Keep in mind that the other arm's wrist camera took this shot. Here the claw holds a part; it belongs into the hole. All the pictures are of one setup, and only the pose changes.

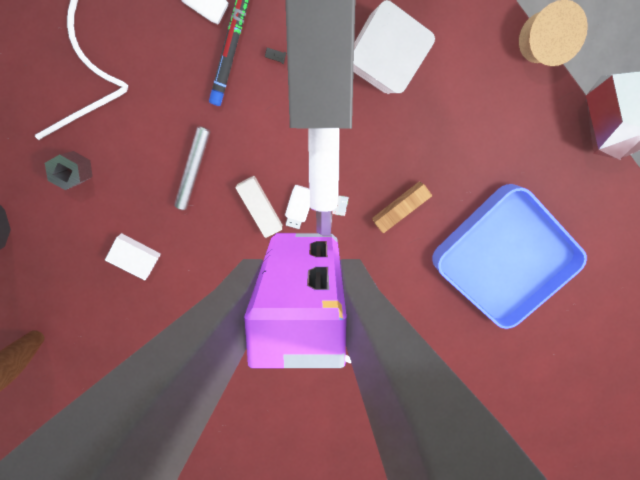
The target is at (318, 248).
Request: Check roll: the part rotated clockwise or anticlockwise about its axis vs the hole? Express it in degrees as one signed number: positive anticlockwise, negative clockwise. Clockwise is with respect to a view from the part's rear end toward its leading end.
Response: -4

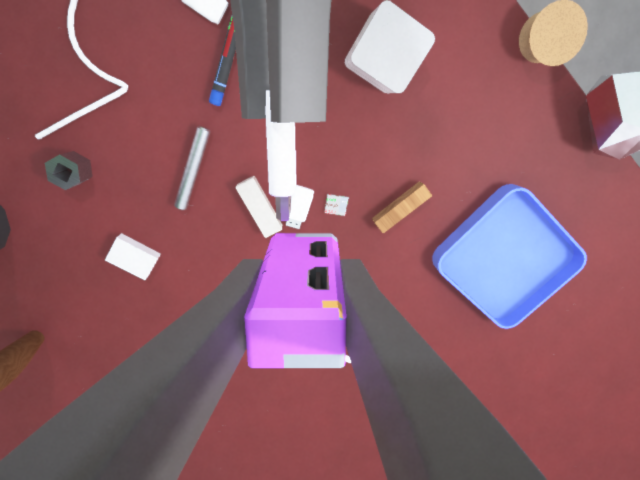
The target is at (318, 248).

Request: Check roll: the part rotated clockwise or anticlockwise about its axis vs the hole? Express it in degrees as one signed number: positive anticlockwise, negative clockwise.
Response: 0

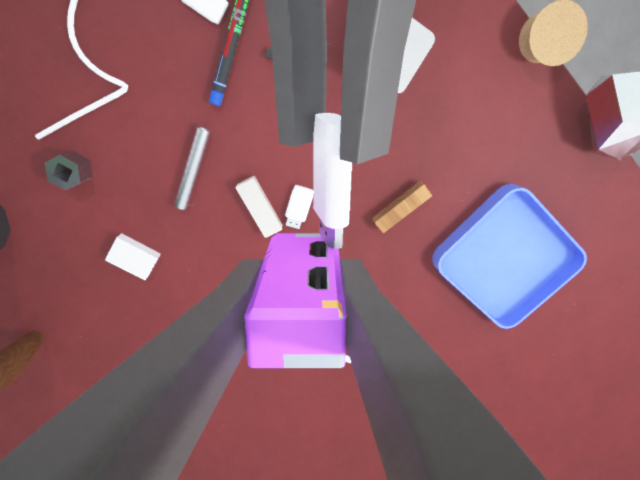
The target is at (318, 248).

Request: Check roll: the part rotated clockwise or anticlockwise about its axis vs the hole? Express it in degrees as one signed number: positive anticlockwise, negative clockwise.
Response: 16

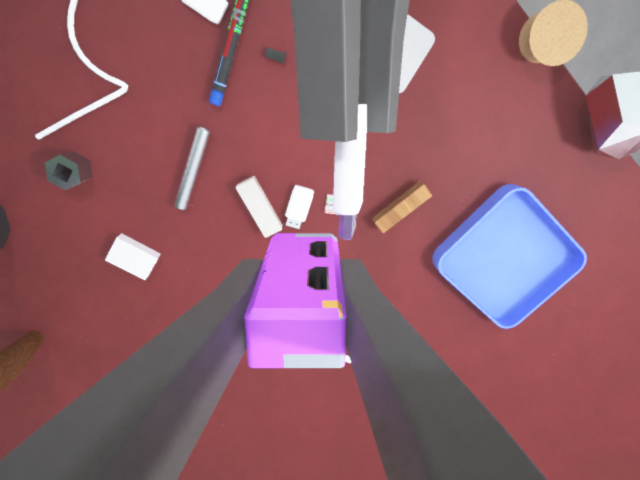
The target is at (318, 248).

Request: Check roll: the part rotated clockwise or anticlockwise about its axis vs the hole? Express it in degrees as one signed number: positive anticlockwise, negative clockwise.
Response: -11

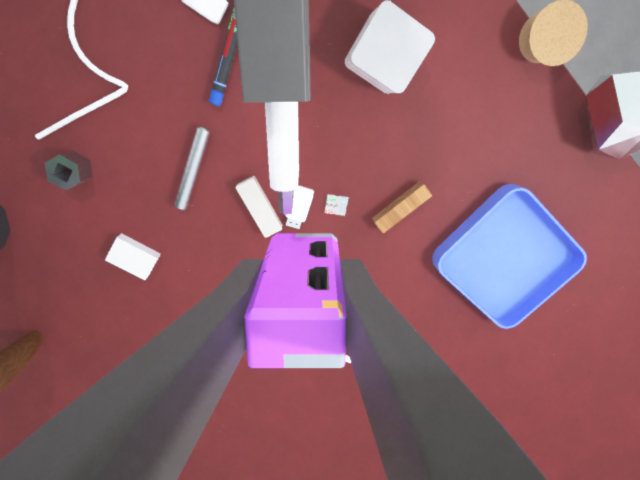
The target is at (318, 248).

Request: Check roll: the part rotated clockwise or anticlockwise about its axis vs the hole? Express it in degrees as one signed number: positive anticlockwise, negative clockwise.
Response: 1

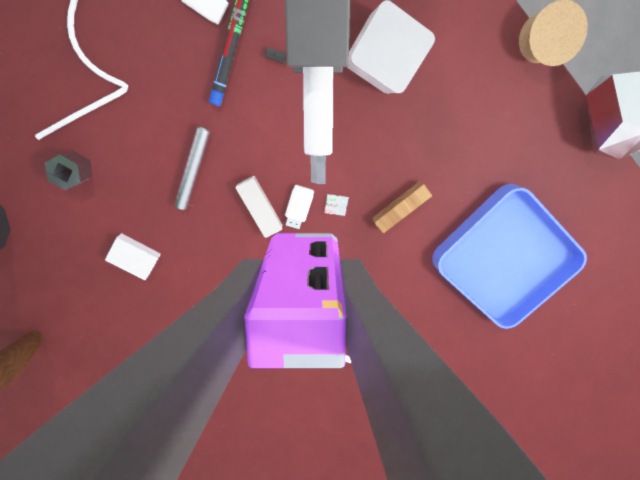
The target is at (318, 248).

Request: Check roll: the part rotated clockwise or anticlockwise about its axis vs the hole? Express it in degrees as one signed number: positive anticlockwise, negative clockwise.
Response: 0
